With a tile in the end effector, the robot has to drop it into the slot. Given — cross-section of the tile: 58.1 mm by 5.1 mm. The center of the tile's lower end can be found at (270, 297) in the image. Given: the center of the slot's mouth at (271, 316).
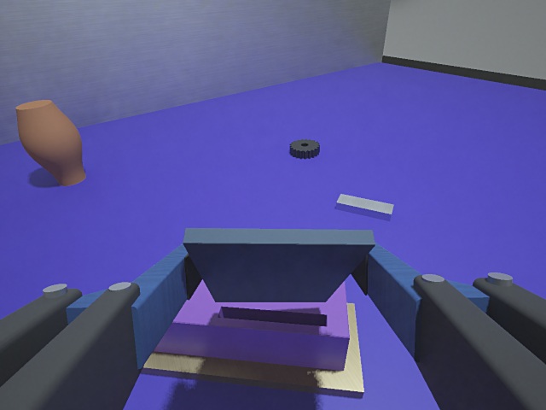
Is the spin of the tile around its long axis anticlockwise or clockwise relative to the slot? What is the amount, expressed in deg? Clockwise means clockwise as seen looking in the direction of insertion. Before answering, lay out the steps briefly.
Across its lower end, its midline runs from (215, 297) to (325, 297)
Matched to the slot, that would run from (216, 290) to (325, 305)
So it's rolled about 8° anticlockwise
So: anticlockwise, 8°
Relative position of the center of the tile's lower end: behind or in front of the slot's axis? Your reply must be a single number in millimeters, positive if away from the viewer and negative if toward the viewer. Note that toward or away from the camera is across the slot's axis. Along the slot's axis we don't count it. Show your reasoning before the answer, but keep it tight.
Lower end at (270, 297), slot at (271, 316)
Gap along the axis ≈ 14.0 mm
Pushed straight in, it lands at (272, 313)
Its miss has a component of 2.7 px away from the viewer
Scale that way ≈ 1.59 px/mm
Offset = 2.7 / 1.59 = 1.7 mm
So: 1.7
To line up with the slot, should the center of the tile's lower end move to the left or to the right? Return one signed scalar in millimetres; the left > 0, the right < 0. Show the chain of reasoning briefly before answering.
Lower end at (270, 297), slot at (271, 316)
Gap along the axis ≈ 14.0 mm
Pushed straight in, it lands at (272, 313)
Its miss has a component of 0.6 px to the right
Scale that way ≈ 1.8 px/mm
Offset = 0.6 / 1.8 = 0.3 mm
So: 0.3
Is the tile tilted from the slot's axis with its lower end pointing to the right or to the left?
left
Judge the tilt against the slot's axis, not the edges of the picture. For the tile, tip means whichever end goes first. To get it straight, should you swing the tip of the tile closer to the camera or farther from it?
closer
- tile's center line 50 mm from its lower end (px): (275, 266)
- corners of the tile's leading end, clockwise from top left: (216, 292), (324, 292), (325, 302), (215, 302)
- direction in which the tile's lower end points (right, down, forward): [-0.04, 0.51, 0.86]
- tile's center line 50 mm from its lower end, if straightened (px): (264, 224)
